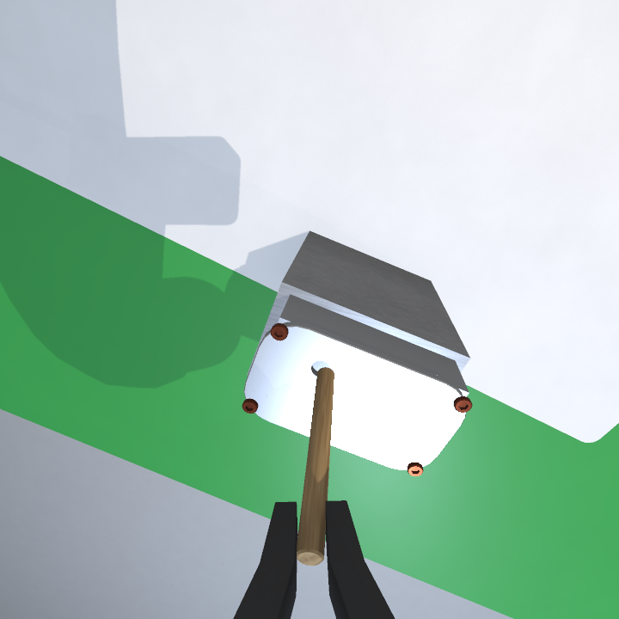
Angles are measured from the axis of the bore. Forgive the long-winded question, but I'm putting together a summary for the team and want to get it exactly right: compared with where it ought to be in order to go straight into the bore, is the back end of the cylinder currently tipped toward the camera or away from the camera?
Away
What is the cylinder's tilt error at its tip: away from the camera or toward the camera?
The tip is off by 5° toward the camera.
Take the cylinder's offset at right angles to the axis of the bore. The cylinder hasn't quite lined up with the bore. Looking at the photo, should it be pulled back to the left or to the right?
It should be pulled back to the left.
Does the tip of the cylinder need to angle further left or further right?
Further right
